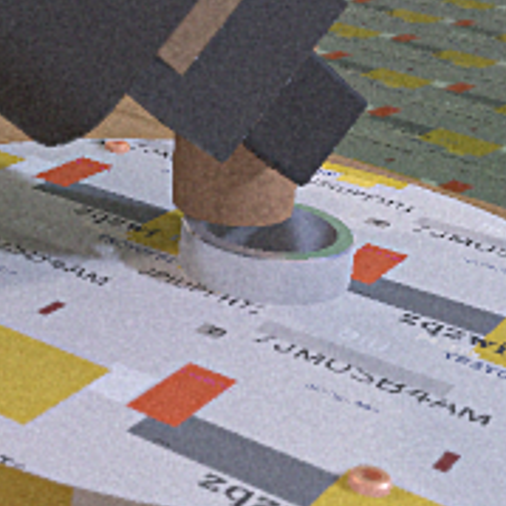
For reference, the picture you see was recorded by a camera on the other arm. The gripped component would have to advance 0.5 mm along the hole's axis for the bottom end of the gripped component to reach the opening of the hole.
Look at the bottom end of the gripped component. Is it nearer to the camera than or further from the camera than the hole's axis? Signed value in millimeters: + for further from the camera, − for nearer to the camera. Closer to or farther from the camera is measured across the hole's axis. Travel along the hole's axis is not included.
7.2
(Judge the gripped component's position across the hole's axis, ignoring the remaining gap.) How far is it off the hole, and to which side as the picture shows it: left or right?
6.8 mm to the left
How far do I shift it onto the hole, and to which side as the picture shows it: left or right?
6.8 mm to the right
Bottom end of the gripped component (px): x=232, y=203
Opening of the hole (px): x=268, y=225
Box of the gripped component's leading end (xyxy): [172, 183, 292, 226]
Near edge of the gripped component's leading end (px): x=228, y=225
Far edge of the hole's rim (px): x=270, y=202
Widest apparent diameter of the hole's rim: 139 px
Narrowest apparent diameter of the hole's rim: 49 px
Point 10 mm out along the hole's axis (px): x=275, y=171
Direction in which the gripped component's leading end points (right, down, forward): [-0.04, 0.95, 0.30]
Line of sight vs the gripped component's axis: 69°
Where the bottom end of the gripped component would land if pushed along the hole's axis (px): x=231, y=206
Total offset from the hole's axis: 9.9 mm
